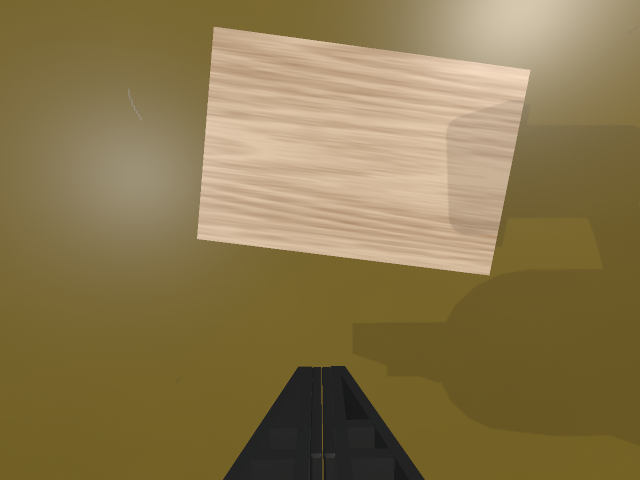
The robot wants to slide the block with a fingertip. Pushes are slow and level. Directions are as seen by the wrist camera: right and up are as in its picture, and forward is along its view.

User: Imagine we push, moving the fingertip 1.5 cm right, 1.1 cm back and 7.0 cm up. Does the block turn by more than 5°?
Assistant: Yes

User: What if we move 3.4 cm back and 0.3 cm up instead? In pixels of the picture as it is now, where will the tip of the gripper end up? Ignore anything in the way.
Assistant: (322, 437)

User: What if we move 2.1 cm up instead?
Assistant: (321, 307)

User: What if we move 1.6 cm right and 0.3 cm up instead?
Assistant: (381, 373)

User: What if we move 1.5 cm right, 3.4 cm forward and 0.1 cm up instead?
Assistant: (362, 349)

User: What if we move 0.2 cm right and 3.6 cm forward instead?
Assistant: (326, 349)

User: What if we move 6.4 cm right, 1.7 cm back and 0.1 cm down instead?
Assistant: (599, 416)

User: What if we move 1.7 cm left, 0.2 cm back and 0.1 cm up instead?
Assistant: (257, 387)
